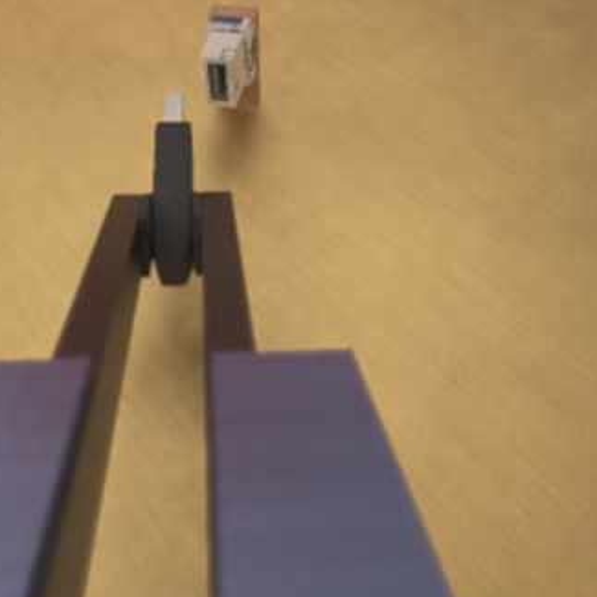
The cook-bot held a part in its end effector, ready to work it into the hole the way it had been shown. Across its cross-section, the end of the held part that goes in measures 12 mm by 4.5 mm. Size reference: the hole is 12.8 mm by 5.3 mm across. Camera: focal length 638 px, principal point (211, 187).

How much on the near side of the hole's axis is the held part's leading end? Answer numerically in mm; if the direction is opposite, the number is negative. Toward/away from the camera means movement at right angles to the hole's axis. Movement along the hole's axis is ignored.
-3.0
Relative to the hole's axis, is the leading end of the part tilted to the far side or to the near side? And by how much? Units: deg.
far side, 7°
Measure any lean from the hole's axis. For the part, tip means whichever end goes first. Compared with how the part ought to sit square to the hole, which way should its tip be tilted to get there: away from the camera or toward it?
Toward it
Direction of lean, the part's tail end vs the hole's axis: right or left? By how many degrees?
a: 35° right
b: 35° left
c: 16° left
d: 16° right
d
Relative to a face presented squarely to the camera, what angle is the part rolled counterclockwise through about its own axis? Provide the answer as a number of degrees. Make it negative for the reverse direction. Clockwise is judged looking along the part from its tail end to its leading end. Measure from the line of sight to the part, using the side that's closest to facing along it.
4
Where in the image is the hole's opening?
(218, 82)
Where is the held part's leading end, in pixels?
(175, 110)
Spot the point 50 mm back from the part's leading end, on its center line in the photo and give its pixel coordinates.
(173, 264)
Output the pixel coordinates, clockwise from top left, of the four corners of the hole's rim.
(206, 62), (225, 64), (228, 102), (210, 100)
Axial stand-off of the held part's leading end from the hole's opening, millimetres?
13.7 mm
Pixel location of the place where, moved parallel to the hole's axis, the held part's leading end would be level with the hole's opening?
(190, 78)
